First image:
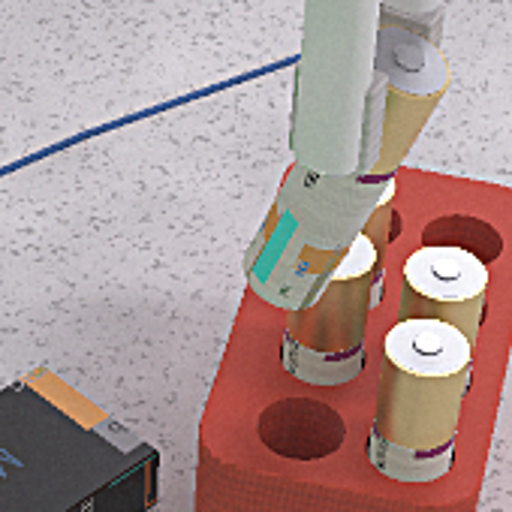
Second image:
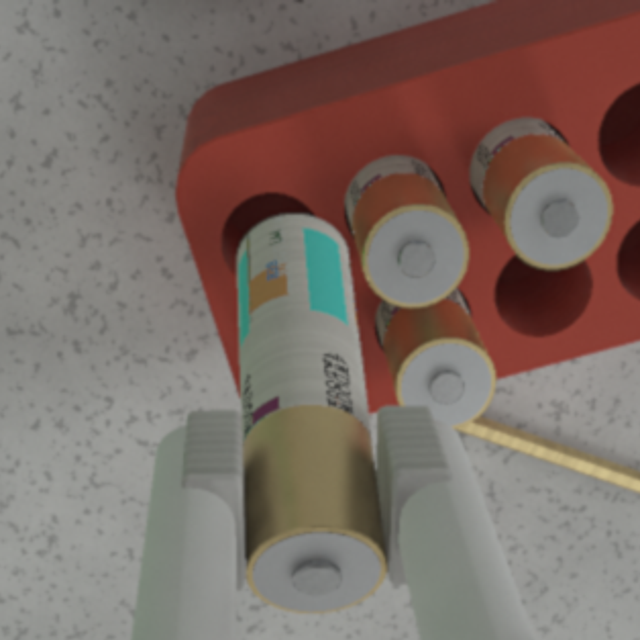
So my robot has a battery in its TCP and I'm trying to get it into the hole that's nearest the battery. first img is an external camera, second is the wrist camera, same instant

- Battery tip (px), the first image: [282, 275]
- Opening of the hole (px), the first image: [301, 428]
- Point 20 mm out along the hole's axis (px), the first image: [308, 361]
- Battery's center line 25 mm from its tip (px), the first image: [327, 199]
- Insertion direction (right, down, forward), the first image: [-0.07, 0.63, 0.78]
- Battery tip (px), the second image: [292, 259]
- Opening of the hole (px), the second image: [271, 243]
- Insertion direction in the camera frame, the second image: [-0.04, -0.49, 0.87]
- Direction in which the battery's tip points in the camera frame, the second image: [-0.05, -0.75, 0.66]
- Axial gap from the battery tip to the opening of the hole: 38.0 mm
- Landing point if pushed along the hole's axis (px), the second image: [284, 196]
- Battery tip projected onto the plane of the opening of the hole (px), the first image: [270, 406]

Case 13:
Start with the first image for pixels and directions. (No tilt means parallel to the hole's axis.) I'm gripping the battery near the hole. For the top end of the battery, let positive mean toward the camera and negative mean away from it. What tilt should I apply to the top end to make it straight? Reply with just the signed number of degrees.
-7

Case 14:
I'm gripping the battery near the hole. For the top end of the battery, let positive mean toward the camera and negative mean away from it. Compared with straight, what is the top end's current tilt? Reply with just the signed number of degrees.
7

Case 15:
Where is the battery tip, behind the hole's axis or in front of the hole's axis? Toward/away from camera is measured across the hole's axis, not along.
Behind

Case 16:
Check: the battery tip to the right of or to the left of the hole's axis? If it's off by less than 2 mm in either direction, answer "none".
Left

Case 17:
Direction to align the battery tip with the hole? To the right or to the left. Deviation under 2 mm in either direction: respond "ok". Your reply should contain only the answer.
Right

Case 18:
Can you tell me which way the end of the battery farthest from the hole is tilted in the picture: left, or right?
Right

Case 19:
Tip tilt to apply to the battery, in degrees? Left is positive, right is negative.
-18°
